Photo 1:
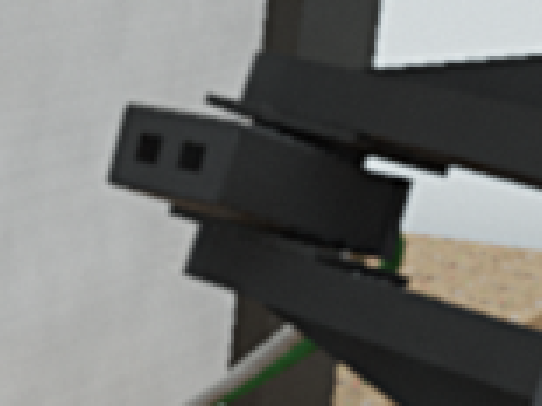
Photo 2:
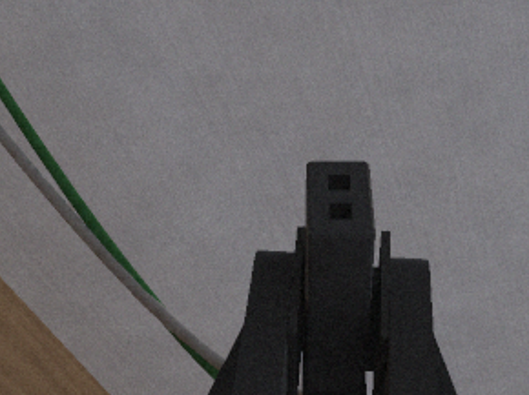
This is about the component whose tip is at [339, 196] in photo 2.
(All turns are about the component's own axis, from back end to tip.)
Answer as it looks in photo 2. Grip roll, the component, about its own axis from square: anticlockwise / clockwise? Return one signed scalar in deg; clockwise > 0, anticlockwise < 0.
-4.6
